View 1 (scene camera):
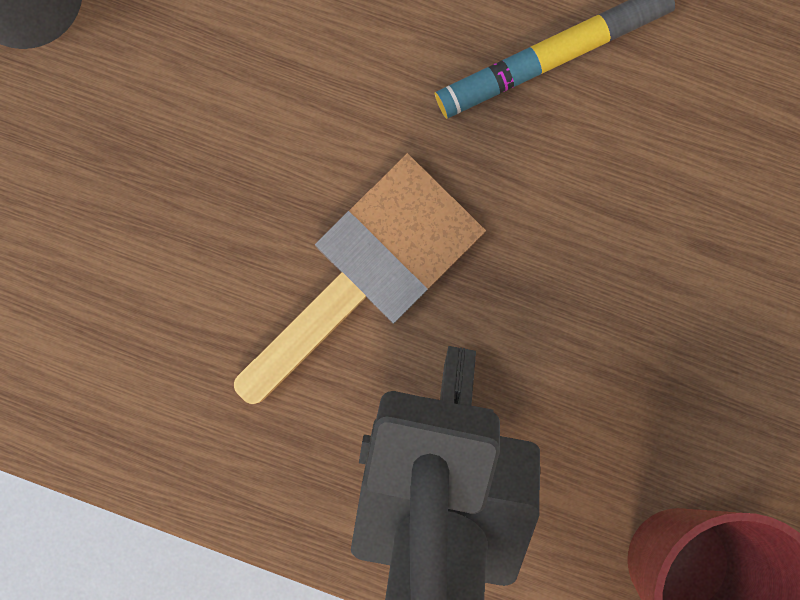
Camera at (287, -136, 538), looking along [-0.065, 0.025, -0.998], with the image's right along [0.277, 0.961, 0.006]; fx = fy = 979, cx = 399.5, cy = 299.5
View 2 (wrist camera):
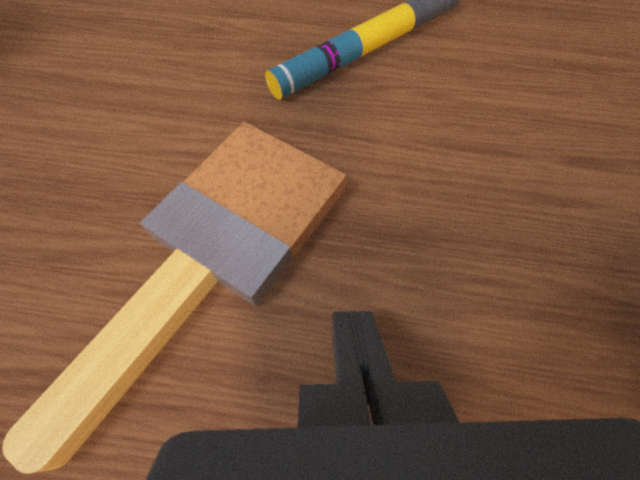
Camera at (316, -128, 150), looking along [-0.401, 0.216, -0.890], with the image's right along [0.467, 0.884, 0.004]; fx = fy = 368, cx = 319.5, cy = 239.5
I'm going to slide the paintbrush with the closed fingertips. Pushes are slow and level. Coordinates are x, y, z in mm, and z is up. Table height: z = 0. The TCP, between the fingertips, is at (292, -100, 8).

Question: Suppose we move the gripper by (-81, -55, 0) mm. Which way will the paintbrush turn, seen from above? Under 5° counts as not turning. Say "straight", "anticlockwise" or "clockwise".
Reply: clockwise

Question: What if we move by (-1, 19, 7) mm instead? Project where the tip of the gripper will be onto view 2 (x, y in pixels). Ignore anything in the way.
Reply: (395, 299)

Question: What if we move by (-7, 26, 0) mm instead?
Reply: (398, 283)

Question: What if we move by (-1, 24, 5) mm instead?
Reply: (405, 293)

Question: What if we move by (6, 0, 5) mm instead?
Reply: (361, 339)
